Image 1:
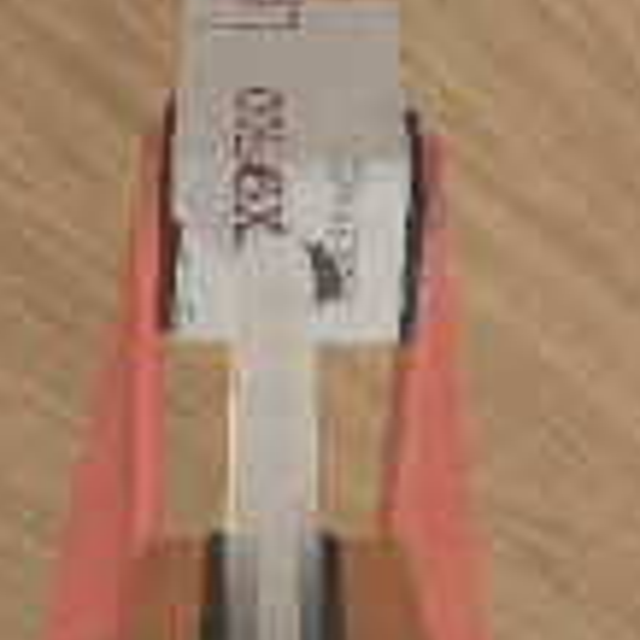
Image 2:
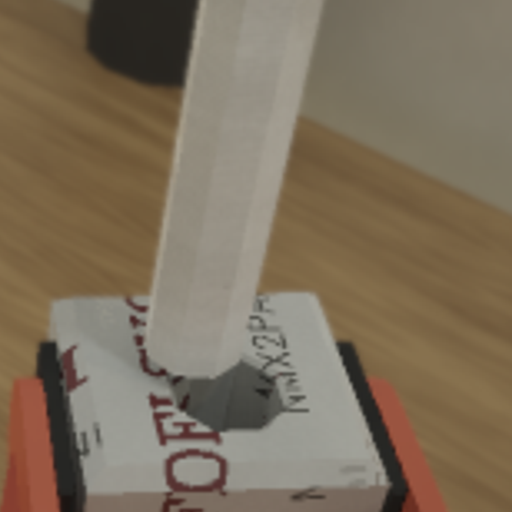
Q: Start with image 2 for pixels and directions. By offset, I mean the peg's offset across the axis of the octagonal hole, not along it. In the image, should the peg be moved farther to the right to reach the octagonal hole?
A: Yes
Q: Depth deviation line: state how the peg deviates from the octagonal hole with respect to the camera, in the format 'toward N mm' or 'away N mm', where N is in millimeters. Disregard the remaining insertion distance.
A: away 3.0 mm
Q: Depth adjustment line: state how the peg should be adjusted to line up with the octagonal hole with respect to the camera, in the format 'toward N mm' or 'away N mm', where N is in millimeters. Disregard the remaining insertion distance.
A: toward 3.0 mm
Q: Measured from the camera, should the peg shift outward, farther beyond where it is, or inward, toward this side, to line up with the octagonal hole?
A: Inward
